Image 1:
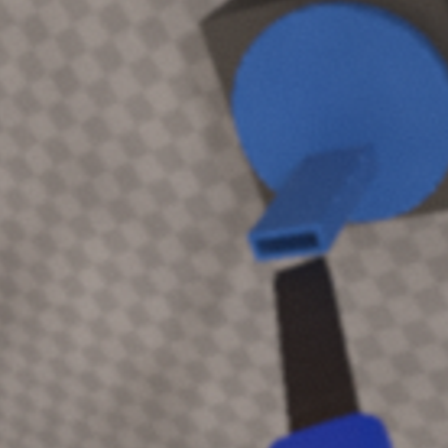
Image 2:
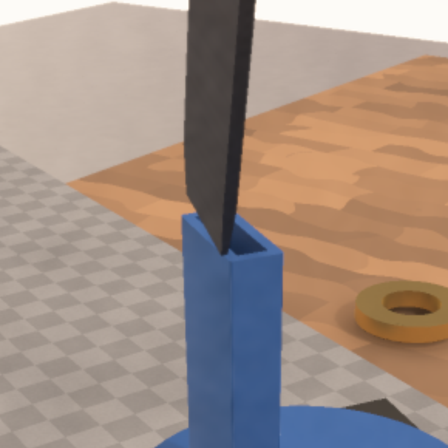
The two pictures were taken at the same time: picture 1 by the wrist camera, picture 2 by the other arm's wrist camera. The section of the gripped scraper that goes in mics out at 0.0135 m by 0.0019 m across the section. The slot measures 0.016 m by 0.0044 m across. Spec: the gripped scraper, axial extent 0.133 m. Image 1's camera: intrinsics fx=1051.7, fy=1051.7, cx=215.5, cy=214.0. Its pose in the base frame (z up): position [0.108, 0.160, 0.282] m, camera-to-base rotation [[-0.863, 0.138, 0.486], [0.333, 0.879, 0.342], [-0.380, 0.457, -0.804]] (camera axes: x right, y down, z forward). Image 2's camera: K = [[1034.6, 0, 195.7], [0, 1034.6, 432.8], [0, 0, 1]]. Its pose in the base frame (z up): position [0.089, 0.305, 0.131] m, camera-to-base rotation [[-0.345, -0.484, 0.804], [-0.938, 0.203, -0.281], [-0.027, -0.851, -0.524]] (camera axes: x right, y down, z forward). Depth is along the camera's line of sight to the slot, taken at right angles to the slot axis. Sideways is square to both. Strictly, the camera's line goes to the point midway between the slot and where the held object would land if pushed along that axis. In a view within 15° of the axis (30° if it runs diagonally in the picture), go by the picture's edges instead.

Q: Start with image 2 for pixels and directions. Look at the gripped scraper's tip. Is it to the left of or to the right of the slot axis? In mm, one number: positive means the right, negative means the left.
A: -3.1
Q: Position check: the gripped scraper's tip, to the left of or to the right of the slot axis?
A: Left
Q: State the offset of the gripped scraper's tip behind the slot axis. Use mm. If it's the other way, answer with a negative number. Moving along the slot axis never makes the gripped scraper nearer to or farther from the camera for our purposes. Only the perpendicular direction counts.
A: -4.2
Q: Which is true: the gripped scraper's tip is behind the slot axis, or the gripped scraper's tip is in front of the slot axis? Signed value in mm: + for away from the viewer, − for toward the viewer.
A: -4.2
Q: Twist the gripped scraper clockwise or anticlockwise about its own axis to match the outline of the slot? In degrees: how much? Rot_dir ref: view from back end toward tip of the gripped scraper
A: Clockwise, 1.2°
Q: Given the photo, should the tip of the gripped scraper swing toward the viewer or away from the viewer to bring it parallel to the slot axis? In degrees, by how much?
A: Toward, 22.6°
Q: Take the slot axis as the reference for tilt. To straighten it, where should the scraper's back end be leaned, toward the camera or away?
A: It should be leaned away from the camera.
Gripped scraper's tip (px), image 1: [299, 264]
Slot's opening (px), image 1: [287, 243]
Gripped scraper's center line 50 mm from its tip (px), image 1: [319, 390]
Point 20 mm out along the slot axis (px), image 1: [257, 287]
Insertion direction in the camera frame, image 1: [0.38, -0.46, 0.80]
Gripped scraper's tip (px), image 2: [206, 223]
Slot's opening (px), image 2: [229, 232]
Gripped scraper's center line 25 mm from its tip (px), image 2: [216, 56]
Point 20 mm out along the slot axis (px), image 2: [228, 82]
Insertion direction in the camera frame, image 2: [0.03, 0.85, 0.52]
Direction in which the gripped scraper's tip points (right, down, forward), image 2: [-0.04, 0.58, 0.81]
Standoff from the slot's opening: 3.0 mm
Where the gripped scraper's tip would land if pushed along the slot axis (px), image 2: [207, 244]
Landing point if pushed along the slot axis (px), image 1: [303, 258]
